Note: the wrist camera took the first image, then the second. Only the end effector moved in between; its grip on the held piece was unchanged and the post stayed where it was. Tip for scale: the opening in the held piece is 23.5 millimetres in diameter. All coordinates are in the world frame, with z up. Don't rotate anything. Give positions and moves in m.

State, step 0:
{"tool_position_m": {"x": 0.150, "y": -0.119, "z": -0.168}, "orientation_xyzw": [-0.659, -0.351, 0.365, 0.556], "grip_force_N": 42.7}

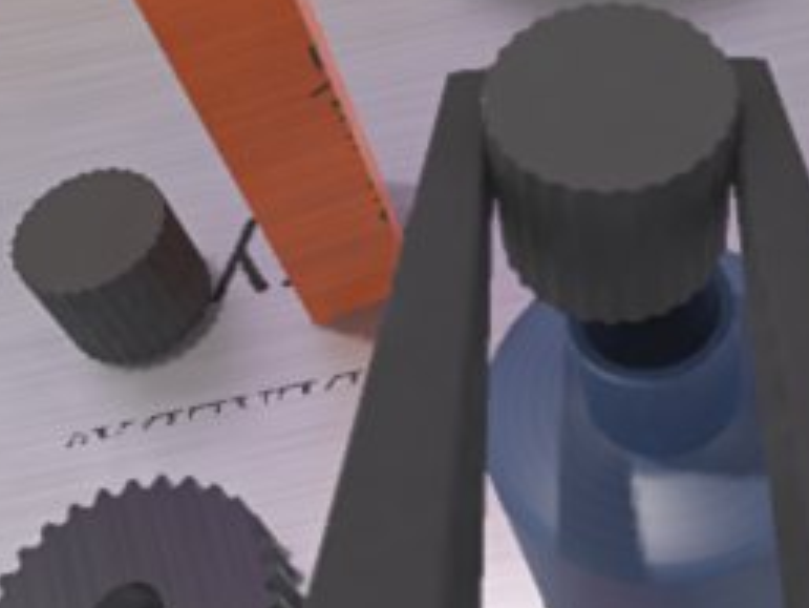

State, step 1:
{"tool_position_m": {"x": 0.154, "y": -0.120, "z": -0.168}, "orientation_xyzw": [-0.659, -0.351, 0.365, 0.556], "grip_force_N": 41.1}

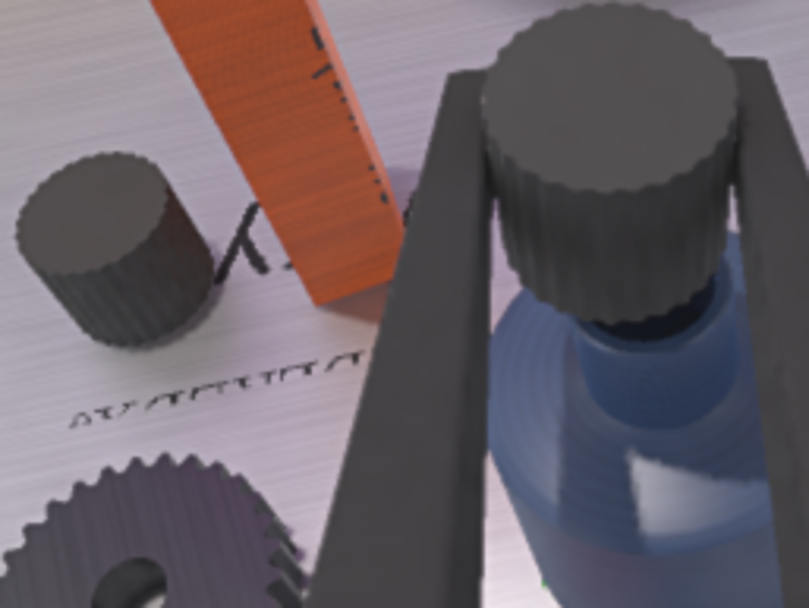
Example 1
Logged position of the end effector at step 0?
{"x": 0.150, "y": -0.119, "z": -0.168}
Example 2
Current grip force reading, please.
41.1 N
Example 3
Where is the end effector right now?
{"x": 0.154, "y": -0.120, "z": -0.168}
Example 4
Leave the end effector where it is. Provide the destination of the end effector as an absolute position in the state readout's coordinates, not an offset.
{"x": 0.154, "y": -0.120, "z": -0.168}
